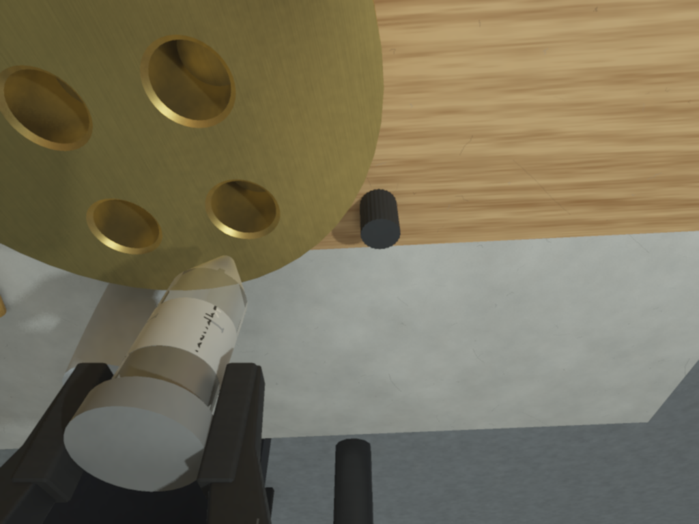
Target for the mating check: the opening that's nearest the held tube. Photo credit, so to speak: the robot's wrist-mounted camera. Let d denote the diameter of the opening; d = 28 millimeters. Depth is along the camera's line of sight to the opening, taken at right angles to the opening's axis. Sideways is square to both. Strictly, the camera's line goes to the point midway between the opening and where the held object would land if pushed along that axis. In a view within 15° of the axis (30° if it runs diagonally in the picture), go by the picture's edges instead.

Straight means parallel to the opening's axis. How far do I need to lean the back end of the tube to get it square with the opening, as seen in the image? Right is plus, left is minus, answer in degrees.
5°

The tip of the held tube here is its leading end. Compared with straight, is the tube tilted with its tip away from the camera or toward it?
It's tilted with its tip away from the camera.
